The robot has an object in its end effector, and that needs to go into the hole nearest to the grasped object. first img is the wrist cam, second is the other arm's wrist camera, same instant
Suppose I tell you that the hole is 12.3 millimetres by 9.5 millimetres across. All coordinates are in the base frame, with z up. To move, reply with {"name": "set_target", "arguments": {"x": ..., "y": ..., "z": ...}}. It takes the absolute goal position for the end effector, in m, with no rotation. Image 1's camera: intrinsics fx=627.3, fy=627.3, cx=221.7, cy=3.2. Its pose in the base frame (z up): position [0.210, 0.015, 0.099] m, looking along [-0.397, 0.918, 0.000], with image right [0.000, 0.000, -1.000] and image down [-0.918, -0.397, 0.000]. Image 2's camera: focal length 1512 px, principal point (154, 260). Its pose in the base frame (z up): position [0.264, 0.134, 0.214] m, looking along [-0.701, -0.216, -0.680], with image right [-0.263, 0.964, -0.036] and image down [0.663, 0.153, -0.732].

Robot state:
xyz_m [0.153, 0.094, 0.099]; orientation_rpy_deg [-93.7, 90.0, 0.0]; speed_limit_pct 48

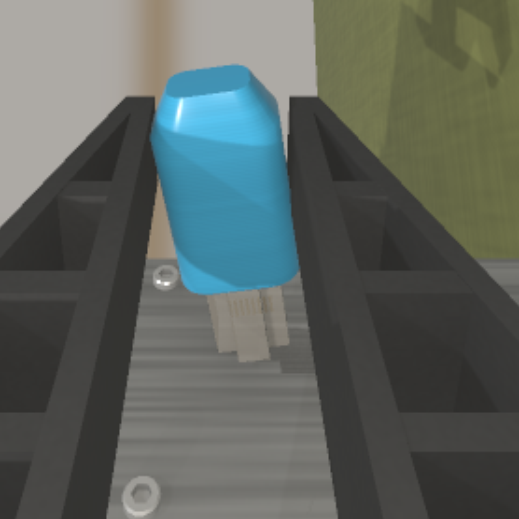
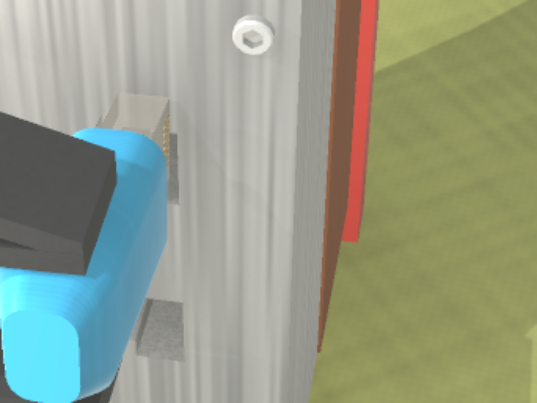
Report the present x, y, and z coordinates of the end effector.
[0.153, 0.094, 0.099]
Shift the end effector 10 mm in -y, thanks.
{"name": "set_target", "arguments": {"x": 0.153, "y": 0.084, "z": 0.099}}
